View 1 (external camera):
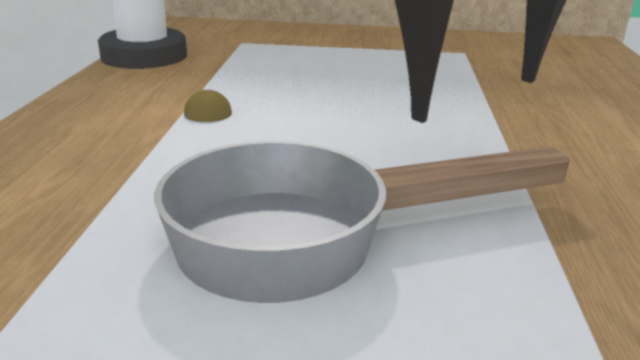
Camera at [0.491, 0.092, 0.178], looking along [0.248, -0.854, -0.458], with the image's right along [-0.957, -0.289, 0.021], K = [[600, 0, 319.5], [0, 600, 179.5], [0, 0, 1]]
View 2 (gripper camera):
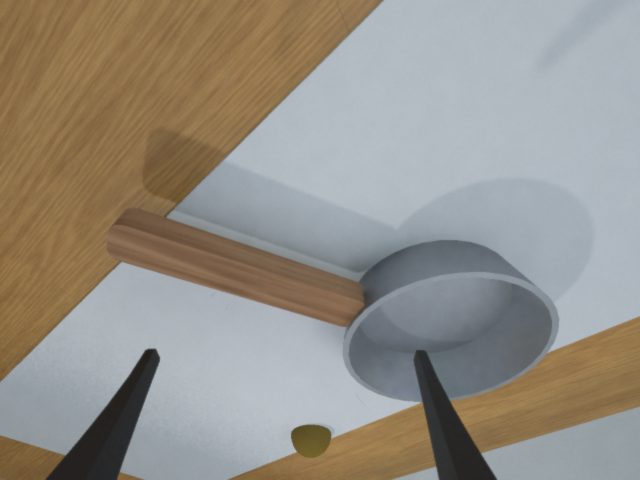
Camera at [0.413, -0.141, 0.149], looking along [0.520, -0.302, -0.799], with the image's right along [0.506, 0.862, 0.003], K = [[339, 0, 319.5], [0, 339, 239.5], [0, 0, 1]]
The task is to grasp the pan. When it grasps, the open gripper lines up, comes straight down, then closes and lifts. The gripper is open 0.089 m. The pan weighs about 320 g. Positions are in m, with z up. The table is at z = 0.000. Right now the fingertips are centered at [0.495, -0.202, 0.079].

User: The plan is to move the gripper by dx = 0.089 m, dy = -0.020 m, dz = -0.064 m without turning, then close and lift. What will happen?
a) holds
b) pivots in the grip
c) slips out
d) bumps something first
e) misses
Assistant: b
